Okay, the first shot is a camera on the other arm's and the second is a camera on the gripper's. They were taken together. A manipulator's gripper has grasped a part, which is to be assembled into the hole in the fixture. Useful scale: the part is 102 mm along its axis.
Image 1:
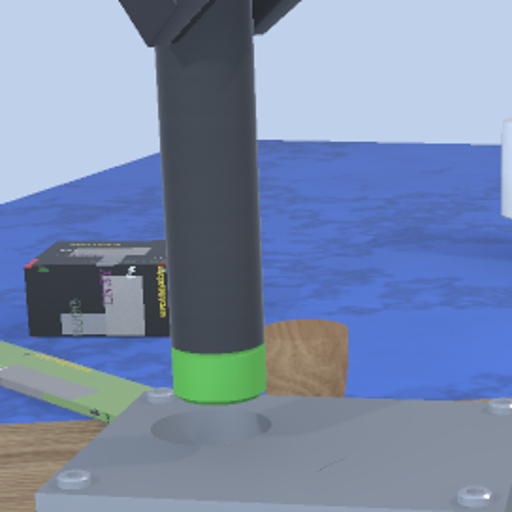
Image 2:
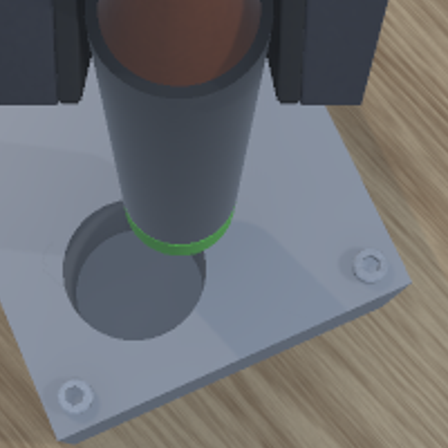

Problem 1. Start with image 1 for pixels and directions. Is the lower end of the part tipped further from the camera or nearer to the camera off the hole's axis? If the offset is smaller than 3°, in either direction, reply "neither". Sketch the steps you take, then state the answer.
If it were straight, the part would be seen about 74° from end-on
It's seen about 74° from end-on
Its upper end leans 74 - 74 = 0°
Answer: neither
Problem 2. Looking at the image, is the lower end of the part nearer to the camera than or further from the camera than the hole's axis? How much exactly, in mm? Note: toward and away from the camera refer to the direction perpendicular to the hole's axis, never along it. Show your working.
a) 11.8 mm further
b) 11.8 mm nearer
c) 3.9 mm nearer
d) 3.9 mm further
Lower end at (220, 393), hole at (211, 426)
Gap along the axis ≈ 10.2 mm
Pushed straight in, it lands at (222, 443)
Its miss has a component of 18.0 px nearer to the camera
Scale that way ≈ 1.53 px/mm
Offset = 18.0 / 1.53 = 11.8 mm
Answer: b
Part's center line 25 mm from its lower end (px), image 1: (214, 265)
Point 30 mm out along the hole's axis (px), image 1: (204, 280)
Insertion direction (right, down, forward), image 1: [0.02, 0.96, 0.29]
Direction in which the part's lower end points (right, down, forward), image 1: [0.02, 0.96, 0.29]
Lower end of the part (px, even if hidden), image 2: (179, 203)
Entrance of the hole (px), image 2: (134, 269)
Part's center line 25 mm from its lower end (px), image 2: (179, 162)
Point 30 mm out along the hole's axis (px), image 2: (126, 232)
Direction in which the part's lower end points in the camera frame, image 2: [0.00, 0.21, 0.98]
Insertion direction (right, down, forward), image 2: [0.00, 0.21, 0.98]
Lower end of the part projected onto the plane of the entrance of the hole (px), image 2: (179, 216)
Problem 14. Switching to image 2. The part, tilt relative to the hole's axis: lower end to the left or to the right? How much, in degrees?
0°
